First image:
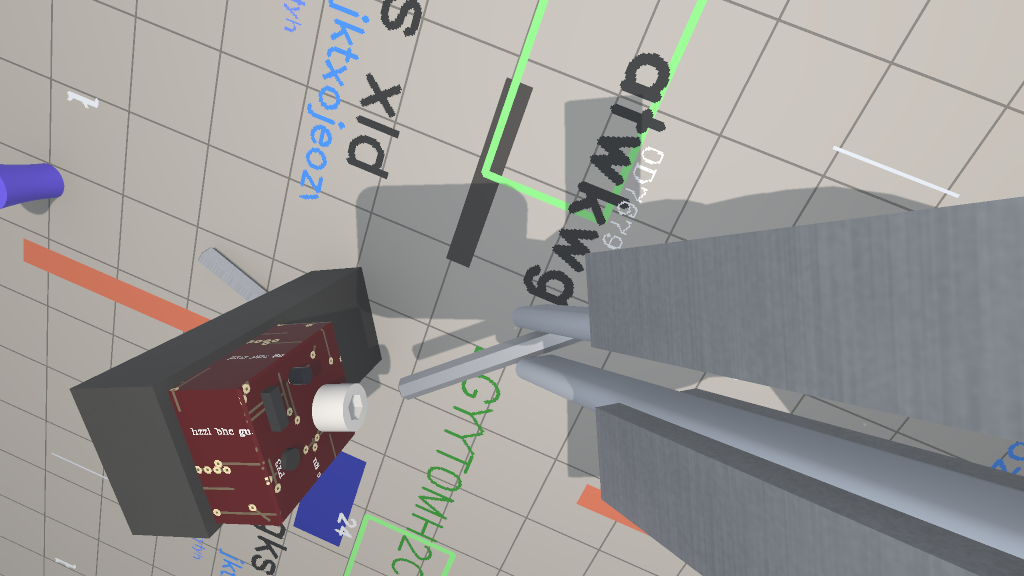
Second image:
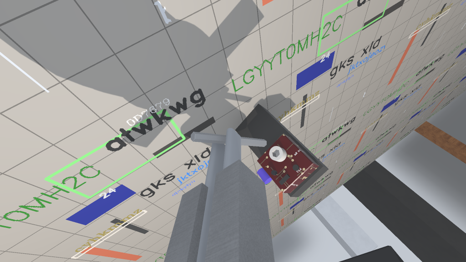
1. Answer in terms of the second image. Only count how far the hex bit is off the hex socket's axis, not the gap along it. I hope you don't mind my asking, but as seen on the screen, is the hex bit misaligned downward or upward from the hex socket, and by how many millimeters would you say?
Upward, 4 mm
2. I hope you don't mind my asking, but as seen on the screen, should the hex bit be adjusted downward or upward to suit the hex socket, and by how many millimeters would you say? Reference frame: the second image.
Downward, 4 mm
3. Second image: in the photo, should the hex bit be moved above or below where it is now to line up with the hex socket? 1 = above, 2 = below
2
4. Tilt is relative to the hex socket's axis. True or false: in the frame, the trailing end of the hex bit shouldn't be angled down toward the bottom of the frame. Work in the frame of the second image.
True
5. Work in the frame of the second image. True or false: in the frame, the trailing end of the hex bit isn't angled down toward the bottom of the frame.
False
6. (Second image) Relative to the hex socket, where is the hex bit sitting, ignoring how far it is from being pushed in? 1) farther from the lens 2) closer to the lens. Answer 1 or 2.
1
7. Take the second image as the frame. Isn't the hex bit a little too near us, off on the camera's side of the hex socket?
No
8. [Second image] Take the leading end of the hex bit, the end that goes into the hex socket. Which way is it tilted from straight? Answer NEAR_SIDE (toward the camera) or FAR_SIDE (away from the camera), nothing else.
NEAR_SIDE
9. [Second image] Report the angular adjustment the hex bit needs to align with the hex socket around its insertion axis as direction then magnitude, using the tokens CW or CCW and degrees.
CCW 15
